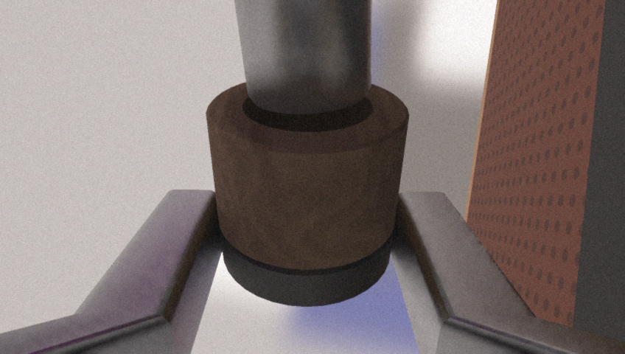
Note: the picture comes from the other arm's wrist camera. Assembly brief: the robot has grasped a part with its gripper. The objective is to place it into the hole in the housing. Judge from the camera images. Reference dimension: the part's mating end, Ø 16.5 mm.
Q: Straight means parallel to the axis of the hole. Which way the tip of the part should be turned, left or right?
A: It should be turned to the left.
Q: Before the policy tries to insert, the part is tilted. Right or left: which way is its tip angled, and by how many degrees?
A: Right, 4.4 degrees
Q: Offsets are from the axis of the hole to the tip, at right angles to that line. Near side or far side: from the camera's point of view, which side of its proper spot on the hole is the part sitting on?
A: Far side
